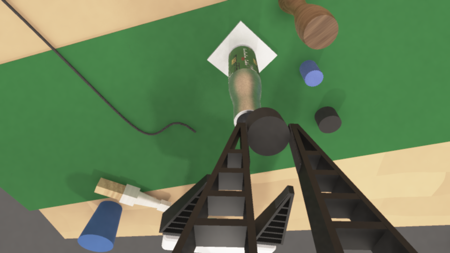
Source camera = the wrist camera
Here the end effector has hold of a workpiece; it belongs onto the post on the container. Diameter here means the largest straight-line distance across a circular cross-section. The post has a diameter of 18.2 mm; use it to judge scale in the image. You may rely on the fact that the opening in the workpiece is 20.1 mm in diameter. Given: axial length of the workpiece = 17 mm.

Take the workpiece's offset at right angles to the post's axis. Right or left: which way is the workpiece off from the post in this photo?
It's off to the right.

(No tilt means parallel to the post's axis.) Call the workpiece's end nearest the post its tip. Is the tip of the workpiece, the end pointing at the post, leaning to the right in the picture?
No

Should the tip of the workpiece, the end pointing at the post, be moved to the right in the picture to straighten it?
Yes

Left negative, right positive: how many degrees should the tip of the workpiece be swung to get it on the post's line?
3°

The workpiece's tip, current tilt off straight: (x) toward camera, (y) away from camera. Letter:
y

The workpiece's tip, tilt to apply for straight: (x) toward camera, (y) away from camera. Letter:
x

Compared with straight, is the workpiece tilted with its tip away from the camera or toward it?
It's tilted with its tip away from the camera.
